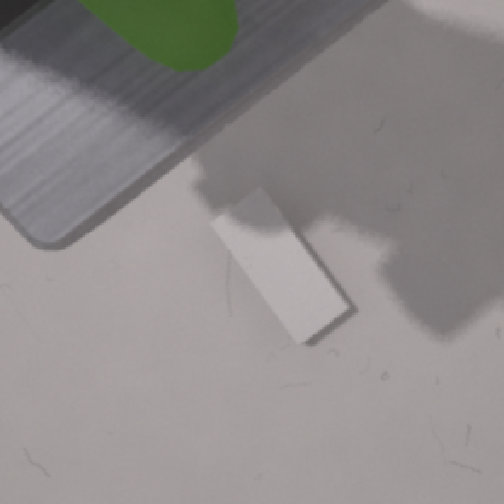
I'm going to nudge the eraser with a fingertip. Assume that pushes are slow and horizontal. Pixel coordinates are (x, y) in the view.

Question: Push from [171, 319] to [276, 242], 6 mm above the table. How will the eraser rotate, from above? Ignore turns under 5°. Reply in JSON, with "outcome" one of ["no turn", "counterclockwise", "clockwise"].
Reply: {"outcome": "clockwise"}
